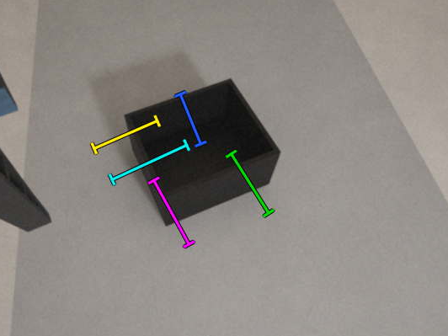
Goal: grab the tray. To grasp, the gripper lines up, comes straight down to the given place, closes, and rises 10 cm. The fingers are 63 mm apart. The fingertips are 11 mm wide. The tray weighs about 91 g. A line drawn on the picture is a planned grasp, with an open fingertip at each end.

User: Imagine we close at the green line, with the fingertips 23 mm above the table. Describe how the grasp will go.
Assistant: It's held firmly, and lifts cleanly.
